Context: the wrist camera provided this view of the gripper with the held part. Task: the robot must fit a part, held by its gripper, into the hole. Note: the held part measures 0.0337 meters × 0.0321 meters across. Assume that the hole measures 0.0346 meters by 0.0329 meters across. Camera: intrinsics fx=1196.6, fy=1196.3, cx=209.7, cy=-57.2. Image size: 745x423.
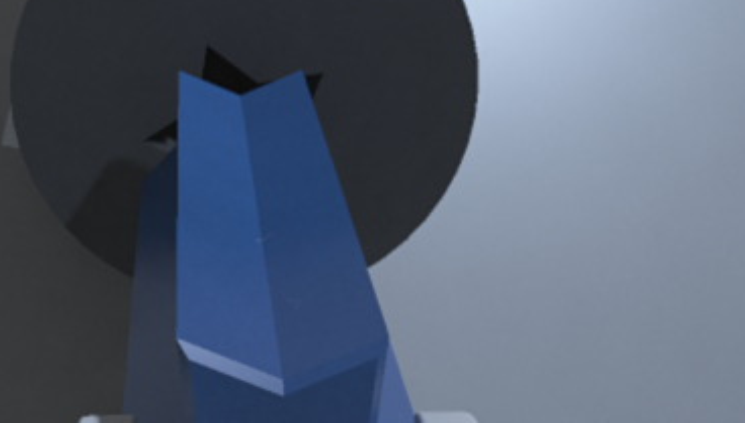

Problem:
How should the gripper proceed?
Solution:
Roll the part 14° clockwise, as seen from its rear end. Move the part 1 mm to the right. Then slide it straight in.
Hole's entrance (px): (244, 134)
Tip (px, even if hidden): (239, 148)
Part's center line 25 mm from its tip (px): (247, 207)
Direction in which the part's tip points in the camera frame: [-0.02, -0.19, 0.98]
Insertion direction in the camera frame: [-0.02, -0.23, 0.97]
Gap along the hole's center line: 7 mm
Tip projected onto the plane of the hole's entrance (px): (237, 132)
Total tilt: 2°
